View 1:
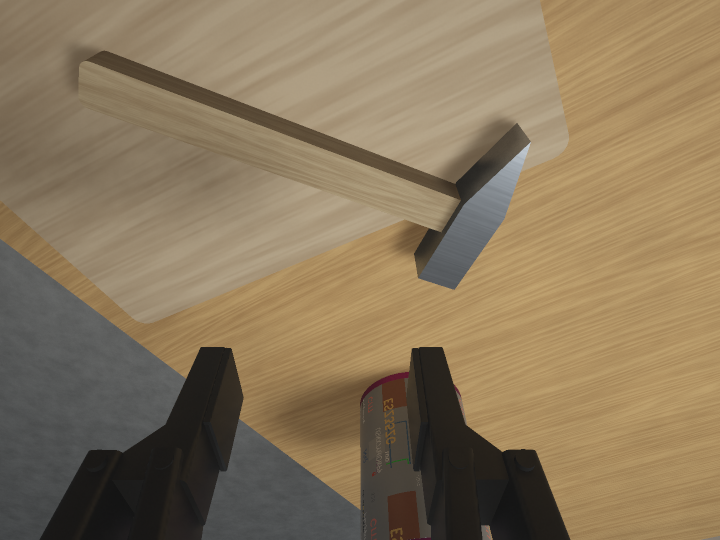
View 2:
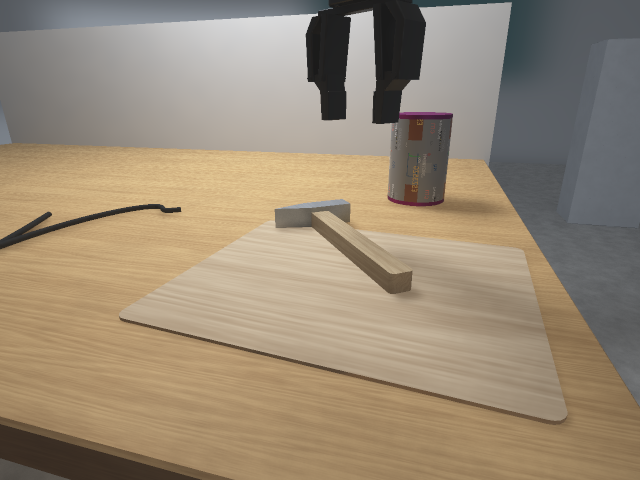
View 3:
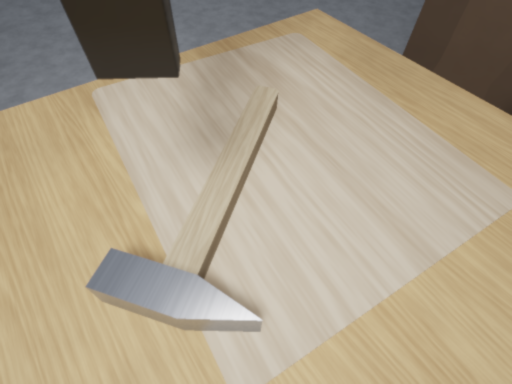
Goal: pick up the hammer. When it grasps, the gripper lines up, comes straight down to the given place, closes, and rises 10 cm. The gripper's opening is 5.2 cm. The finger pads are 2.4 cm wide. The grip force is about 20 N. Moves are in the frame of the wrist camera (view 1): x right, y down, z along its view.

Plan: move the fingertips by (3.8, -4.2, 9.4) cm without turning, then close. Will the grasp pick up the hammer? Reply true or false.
false

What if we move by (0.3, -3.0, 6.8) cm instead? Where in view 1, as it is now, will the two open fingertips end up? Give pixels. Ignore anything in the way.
(285, 272) and (400, 272)

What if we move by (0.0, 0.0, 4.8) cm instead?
(269, 345) and (396, 345)
